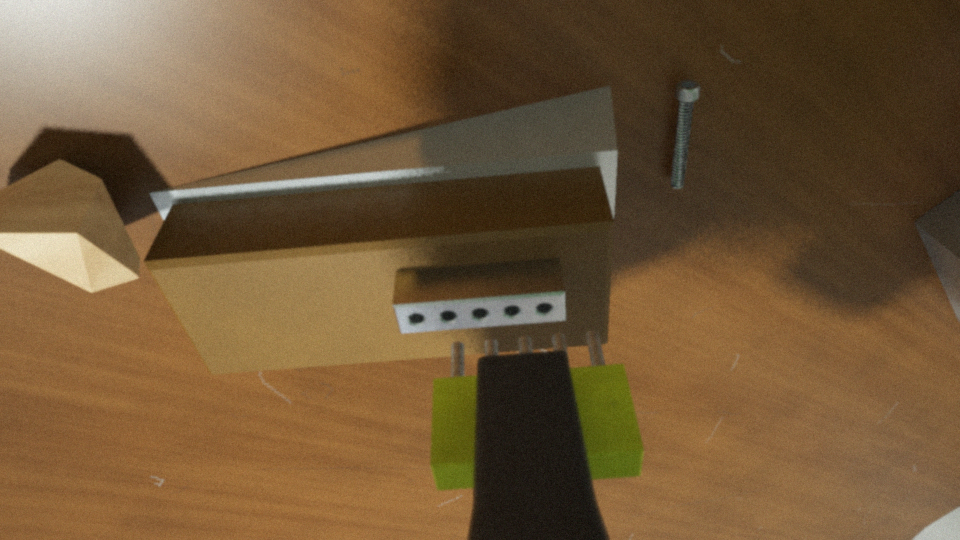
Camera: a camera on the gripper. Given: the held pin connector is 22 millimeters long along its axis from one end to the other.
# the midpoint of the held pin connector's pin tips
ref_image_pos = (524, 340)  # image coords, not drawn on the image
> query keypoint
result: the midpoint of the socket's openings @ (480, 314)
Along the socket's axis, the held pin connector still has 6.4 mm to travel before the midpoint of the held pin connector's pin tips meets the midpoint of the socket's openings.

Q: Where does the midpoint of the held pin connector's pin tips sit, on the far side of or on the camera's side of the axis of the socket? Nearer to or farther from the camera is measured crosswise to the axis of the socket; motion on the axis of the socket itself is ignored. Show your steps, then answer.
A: Leading end at (524, 340), socket at (480, 314)
Gap along the axis ≈ 6.4 mm
Pushed straight in, it lands at (521, 309)
Its miss has a component of 3.0 px towards the camera
Scale that way ≈ 4.34 px/mm
Offset = 3.0 / 4.34 = 0.7 mm
Final answer: Camera's side
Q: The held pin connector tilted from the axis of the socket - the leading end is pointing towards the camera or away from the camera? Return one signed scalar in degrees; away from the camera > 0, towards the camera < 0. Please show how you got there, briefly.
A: Leading end at (524, 340)
10 mm back along its center line: (529, 393)
If it were straight, that would be at (529, 394)
The difference has a component of 0.9 px towards the camera
At about 4.3 px/mm, that's 0.9 / 4.3 = 0.2 mm
Its rear end leans asin(0.2 / 10) = 1° that way, so its leading end points away from the camera
Final answer: 1
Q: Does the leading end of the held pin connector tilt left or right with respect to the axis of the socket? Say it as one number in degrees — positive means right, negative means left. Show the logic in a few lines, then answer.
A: Leading end at (524, 340)
10 mm back along its center line: (529, 393)
If it were straight, that would be at (529, 394)
The difference has a component of 0.3 px right
At about 7.17 px/mm, that's 0.3 / 7.17 = 0.0 mm
Its rear end leans asin(0.0 / 10) = 0° that way
Final answer: 0
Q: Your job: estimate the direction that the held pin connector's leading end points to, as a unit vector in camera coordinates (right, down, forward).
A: [-0.02, -0.67, 0.74]
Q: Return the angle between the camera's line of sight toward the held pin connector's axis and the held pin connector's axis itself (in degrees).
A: 48°
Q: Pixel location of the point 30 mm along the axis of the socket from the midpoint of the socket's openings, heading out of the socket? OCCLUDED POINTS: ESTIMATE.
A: (484, 489)
